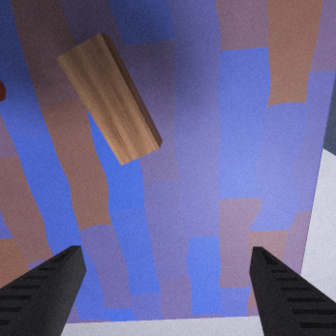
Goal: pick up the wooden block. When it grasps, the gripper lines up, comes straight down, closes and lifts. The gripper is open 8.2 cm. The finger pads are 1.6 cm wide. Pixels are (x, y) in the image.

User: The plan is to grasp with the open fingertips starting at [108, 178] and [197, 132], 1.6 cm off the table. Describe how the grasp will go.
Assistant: It's held firmly, and lifts cleanly.
